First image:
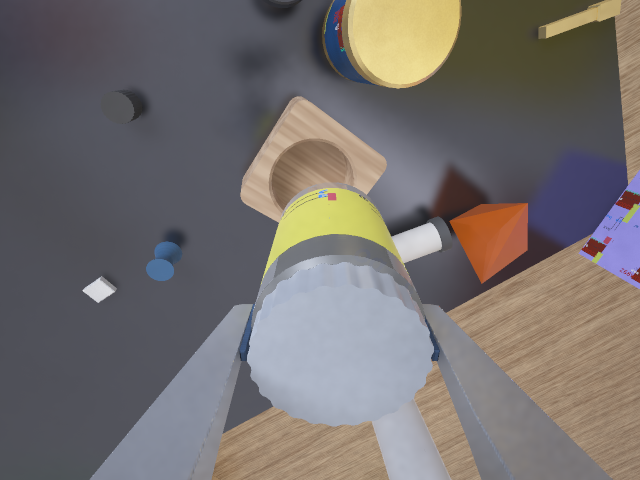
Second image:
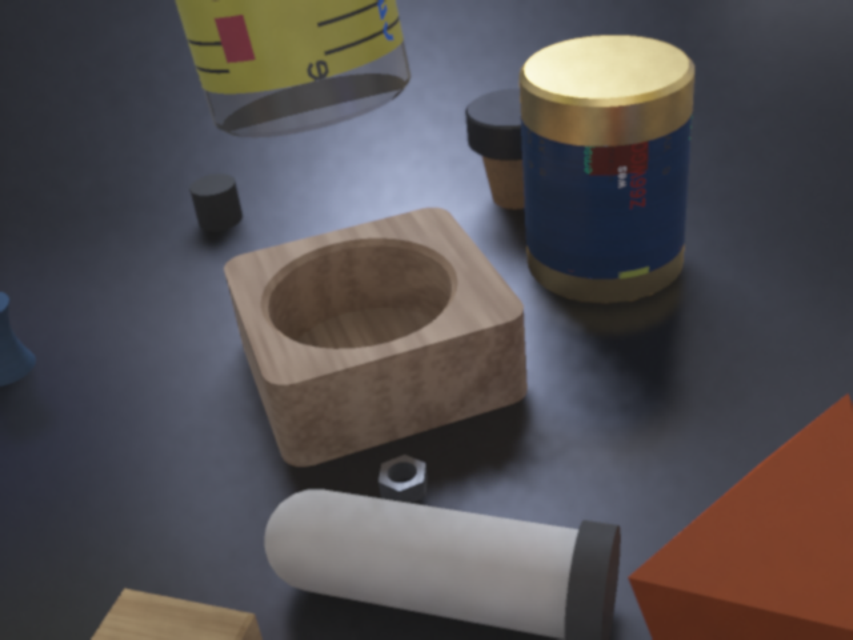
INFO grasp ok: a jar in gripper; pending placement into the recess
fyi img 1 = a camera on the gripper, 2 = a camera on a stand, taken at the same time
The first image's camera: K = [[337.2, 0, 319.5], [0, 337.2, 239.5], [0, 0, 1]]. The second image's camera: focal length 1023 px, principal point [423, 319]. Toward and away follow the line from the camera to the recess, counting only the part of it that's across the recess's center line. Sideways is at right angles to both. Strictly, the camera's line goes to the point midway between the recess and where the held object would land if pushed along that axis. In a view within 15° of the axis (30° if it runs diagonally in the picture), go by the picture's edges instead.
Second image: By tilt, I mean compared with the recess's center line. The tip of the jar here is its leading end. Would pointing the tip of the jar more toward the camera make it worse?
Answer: Yes
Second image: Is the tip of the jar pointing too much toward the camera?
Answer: Yes
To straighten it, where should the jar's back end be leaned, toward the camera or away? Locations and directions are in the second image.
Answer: It should be leaned toward the camera.
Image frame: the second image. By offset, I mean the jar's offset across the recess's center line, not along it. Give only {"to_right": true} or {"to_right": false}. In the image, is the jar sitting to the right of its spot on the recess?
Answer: {"to_right": false}
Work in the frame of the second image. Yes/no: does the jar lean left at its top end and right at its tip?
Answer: yes
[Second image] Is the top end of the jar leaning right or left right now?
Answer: Left
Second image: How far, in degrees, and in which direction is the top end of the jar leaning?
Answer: 5° to the left
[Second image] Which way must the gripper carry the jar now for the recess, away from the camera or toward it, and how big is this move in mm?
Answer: Away from the camera, 4.2 mm.
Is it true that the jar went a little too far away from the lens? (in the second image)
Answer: No
